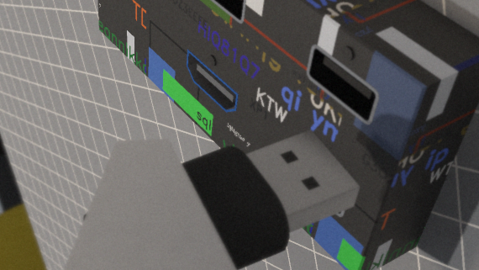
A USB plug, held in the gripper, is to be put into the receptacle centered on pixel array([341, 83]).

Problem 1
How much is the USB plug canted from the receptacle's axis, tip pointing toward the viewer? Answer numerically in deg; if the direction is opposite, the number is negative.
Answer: +7
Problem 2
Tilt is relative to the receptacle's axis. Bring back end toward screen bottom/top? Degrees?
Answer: Toward screen bottom, 4°
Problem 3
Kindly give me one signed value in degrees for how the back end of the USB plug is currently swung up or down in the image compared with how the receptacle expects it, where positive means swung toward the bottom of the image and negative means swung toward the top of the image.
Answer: -4°
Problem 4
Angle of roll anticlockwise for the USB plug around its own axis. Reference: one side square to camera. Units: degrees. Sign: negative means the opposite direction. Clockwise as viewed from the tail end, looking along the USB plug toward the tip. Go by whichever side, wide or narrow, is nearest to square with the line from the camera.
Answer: +34
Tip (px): (332, 166)
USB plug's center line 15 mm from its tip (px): (238, 204)
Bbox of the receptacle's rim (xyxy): [308, 46, 376, 122]
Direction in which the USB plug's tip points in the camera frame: [0.91, -0.35, 0.20]
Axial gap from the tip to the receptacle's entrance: 7 mm
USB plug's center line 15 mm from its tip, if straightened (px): (246, 209)
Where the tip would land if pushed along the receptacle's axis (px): (372, 147)
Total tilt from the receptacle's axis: 8°
